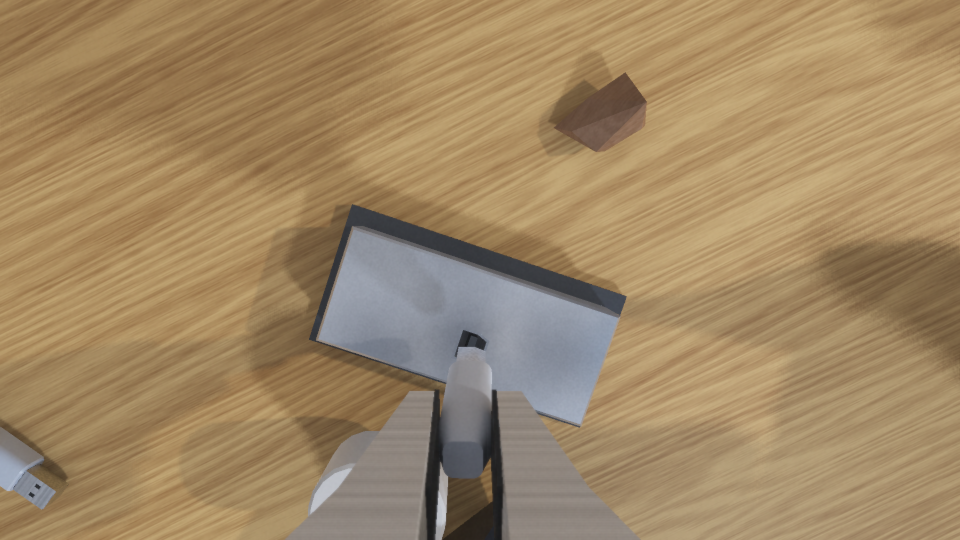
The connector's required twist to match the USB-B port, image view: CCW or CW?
CW
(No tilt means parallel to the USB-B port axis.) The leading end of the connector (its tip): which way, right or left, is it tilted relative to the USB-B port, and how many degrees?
Right, 3°
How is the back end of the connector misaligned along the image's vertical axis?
Tilted down
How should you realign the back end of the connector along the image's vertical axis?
Tilt it up
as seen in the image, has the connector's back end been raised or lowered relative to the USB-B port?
it's been lowered.
